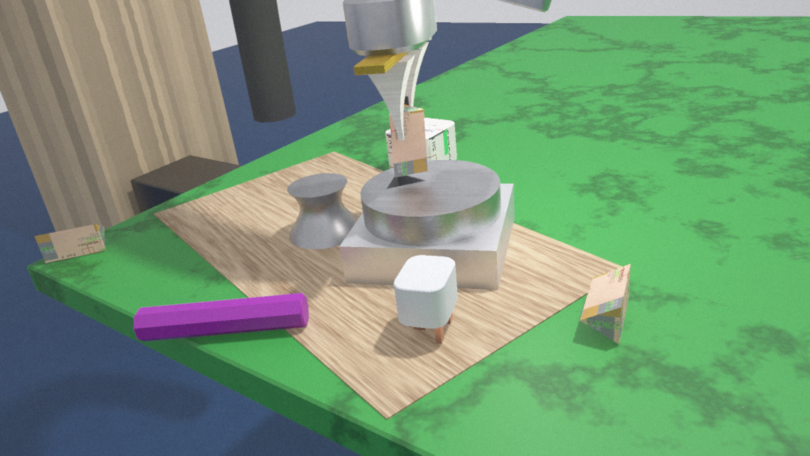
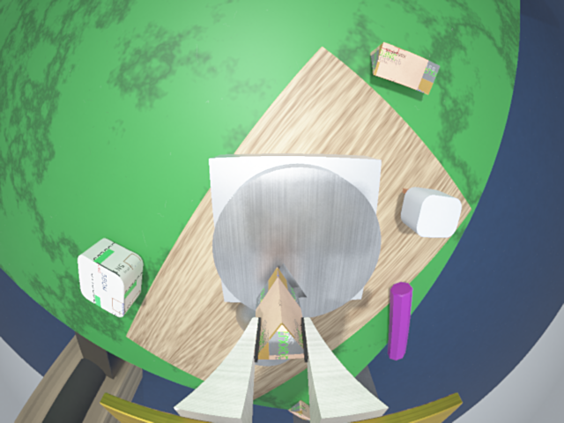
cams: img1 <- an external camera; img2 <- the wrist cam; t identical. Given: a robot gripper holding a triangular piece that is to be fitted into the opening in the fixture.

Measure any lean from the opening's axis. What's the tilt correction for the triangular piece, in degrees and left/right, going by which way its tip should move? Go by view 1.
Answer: 2° right
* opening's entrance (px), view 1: (403,180)
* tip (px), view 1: (408,170)
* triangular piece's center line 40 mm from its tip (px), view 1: (404,123)
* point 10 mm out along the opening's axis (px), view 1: (401,169)
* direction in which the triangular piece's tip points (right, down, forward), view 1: [0.08, 0.87, 0.49]
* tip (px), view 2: (277,288)
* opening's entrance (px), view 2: (283,287)
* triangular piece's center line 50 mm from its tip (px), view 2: (281,346)
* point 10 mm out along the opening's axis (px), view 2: (283,296)
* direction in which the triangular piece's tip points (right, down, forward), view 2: [-0.05, -0.27, 0.96]
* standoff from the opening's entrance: 7 mm
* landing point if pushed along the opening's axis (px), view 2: (277,281)
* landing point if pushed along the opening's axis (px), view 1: (409,178)
